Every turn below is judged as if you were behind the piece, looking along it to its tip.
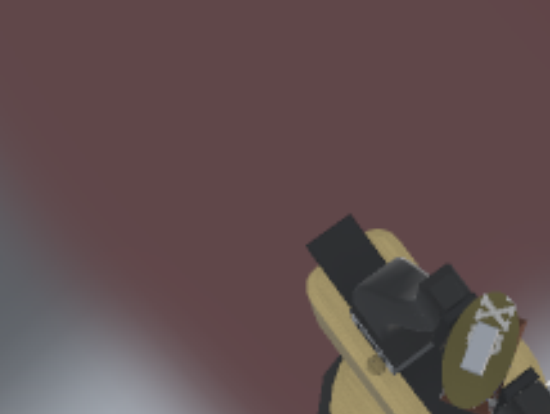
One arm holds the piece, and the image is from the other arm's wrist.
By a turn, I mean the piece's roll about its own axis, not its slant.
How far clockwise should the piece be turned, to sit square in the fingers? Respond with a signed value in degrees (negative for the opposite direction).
-31
